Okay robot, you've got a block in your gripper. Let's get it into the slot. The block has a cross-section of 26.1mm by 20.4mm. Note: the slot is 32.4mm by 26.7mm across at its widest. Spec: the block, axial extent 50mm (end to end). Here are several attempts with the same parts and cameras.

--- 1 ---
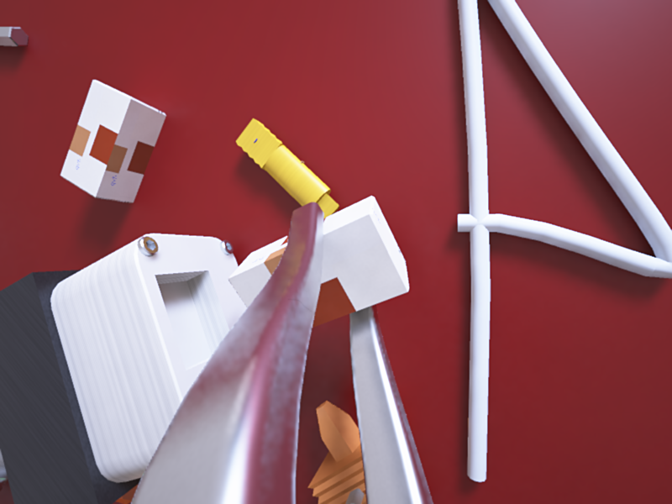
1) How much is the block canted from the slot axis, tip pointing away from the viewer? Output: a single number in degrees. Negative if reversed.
0.0
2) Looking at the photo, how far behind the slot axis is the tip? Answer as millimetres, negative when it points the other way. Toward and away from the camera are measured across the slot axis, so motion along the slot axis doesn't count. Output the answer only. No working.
3.5
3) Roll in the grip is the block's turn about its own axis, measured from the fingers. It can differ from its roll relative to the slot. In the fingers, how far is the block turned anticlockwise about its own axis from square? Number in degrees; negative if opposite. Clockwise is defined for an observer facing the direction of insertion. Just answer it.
-17.2
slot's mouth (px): (198, 314)

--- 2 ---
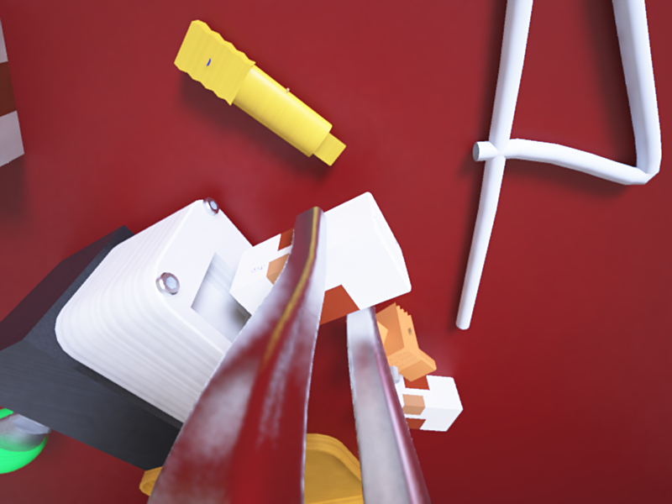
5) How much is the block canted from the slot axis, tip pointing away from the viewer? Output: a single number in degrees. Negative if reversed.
-0.1
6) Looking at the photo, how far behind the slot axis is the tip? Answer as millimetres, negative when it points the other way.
2.8
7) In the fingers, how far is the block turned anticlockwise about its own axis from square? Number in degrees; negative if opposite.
-0.5
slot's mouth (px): (235, 307)

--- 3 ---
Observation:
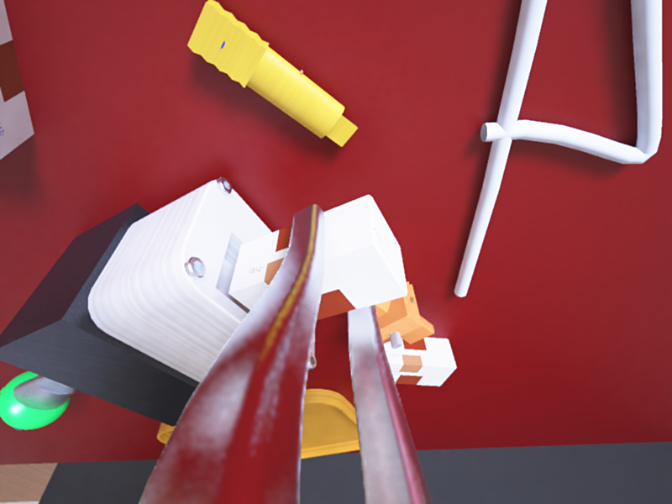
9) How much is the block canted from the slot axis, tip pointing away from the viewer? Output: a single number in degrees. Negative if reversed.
2.3
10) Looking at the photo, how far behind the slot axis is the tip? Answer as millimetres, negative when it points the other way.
-4.4
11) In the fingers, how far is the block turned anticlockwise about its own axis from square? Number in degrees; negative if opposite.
8.3
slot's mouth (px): (253, 284)

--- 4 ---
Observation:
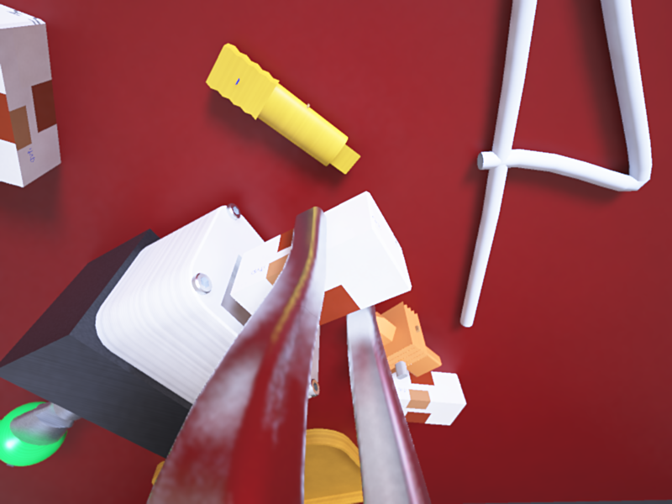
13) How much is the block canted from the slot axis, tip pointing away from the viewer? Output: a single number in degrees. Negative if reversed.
1.1
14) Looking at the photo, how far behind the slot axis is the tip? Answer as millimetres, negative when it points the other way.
-7.2
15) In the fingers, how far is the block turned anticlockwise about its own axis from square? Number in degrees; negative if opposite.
0.0
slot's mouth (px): (258, 305)

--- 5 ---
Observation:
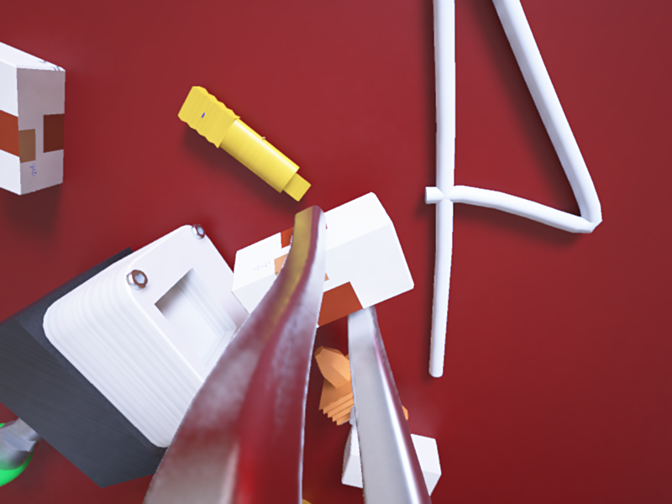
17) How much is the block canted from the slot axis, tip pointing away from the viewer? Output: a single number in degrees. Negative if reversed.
-11.6
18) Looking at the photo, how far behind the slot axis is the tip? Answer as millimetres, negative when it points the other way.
-10.9
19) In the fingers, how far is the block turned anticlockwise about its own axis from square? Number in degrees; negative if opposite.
0.6
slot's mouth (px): (200, 317)
